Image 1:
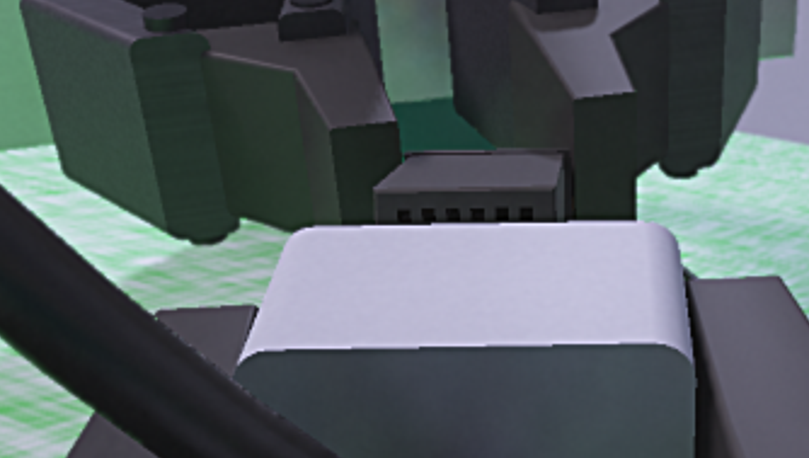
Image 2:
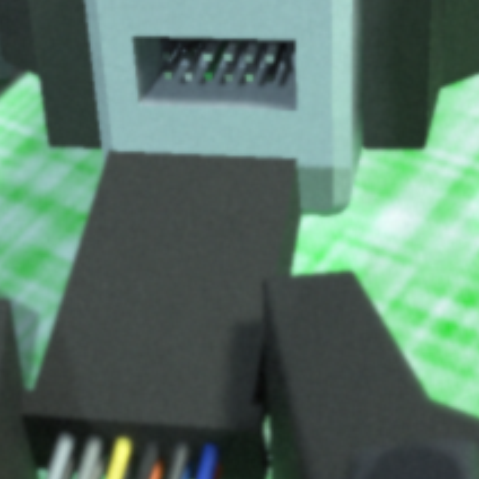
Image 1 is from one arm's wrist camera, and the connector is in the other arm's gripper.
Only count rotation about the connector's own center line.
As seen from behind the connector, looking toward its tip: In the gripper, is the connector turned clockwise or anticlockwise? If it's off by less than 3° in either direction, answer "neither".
Anticlockwise
